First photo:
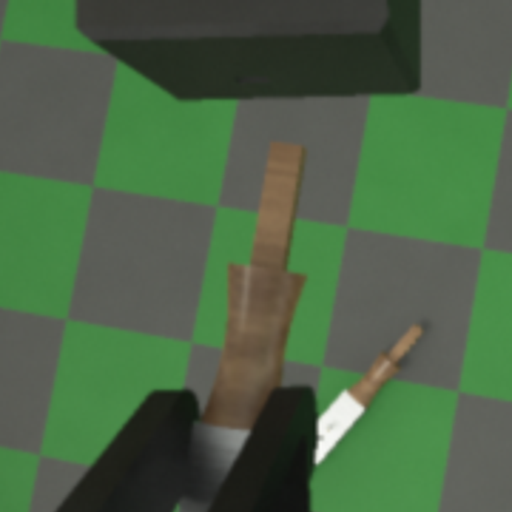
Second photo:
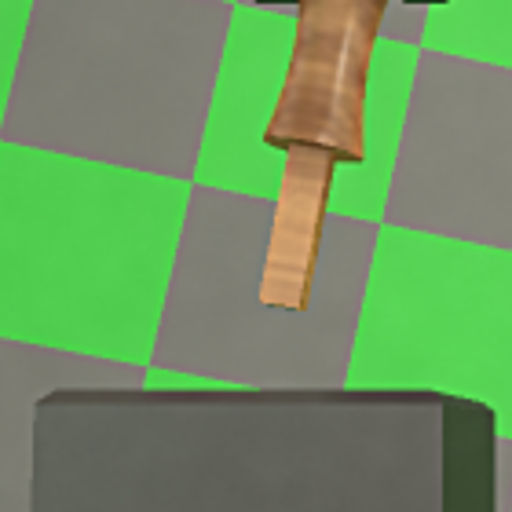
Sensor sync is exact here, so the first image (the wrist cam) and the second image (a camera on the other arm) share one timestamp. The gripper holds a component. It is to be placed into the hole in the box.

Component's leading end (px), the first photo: (289, 145)
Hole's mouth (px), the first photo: (252, 80)
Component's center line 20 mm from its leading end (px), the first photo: (259, 318)
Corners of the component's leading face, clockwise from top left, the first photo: (271, 141), (302, 145), (307, 149), (276, 144)
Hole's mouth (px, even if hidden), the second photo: (338, 398)
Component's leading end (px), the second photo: (282, 306)
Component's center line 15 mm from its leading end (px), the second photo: (314, 143)
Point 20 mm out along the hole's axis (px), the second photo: (341, 178)
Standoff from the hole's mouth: 8.2 mm
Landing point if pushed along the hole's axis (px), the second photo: (280, 398)
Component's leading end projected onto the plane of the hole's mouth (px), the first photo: (289, 75)
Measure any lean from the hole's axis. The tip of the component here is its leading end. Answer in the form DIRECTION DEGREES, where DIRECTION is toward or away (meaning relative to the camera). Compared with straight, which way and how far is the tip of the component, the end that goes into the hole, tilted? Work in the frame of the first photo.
toward 3
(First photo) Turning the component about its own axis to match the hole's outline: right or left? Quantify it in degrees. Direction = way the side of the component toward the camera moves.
Unclear from this view: probably between 27° left and 14° right. I'd look again from closer, or from another side.
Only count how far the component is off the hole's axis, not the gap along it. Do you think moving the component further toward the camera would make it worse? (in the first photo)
Yes
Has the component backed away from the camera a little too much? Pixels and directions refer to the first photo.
No
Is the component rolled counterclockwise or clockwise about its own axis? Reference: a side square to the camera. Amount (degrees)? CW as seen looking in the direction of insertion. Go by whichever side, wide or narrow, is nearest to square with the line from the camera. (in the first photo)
Can't tell exactly from this view: probably between 15° clockwise and 26° counterclockwise. A closer look or another angle would help.
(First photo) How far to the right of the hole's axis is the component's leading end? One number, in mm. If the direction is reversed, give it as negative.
4.1
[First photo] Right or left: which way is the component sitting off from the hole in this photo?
right
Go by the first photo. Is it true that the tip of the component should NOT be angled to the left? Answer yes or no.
no
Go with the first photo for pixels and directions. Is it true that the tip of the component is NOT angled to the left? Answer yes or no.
yes
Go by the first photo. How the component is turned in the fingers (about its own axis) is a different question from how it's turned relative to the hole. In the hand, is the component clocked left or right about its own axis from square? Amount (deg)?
Hard to tell from this view: probably between 14° left and 26° right. A closer look or another angle would help.
